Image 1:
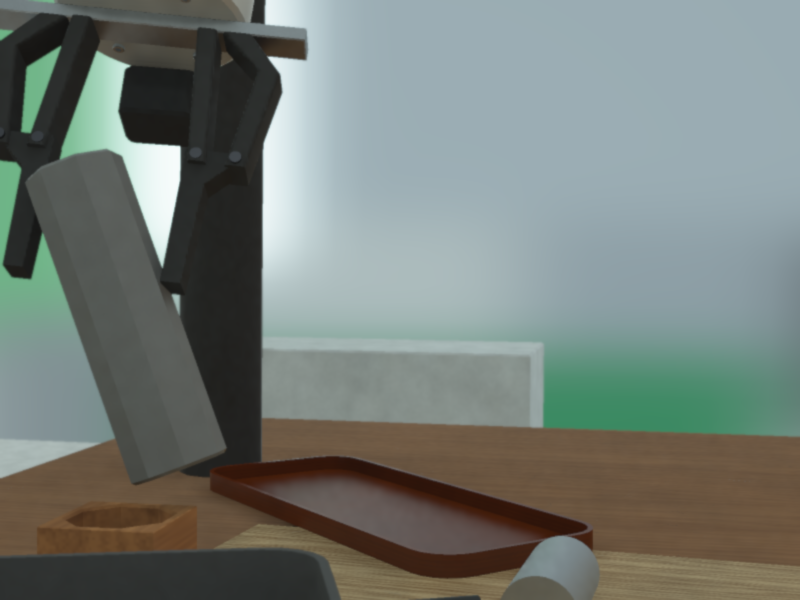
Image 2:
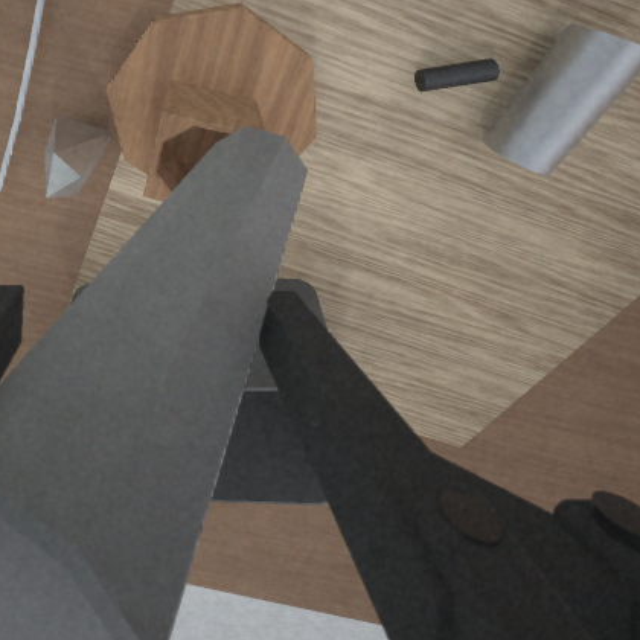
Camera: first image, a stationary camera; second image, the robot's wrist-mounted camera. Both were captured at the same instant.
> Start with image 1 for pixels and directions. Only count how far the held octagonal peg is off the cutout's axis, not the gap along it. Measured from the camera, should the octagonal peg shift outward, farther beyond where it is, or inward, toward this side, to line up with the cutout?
Inward
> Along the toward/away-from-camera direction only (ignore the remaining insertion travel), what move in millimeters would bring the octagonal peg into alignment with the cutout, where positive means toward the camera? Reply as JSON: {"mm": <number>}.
{"mm": 5.6}
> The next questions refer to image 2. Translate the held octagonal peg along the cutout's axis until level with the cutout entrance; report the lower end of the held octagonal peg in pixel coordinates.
[252, 150]
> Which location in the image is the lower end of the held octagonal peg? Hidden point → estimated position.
[257, 171]
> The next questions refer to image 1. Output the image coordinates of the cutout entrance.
[120, 515]
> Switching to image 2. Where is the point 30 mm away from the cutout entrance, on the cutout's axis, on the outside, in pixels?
[200, 215]
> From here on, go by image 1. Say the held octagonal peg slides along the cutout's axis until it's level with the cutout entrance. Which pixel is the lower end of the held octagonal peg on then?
[180, 509]
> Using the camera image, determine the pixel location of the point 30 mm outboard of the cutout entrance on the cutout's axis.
[119, 432]
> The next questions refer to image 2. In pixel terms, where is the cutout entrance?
[201, 168]
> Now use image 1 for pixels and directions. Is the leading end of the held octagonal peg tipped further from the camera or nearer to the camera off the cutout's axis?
Nearer
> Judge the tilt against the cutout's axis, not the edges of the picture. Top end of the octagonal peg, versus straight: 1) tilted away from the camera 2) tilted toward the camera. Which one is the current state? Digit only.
1
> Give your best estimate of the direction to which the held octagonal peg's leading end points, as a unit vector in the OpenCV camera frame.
[0.34, 0.94, -0.04]
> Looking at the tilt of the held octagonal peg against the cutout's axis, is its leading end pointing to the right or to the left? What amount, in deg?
19° right
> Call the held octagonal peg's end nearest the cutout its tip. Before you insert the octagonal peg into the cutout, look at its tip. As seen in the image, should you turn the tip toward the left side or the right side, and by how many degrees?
The left side, 19 degrees
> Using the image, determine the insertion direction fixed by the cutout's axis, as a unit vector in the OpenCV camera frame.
[-0.01, 1.00, 0.04]
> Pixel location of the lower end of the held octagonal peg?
[180, 468]
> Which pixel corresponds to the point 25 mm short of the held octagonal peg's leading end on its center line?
[157, 404]
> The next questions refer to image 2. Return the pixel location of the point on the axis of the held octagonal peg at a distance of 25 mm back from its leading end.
[238, 204]
